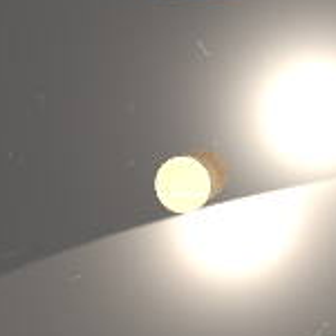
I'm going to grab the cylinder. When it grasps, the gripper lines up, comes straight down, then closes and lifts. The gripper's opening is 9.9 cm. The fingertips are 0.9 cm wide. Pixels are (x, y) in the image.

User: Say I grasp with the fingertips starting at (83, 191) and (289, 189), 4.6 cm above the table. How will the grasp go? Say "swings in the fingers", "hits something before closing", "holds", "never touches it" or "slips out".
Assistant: never touches it
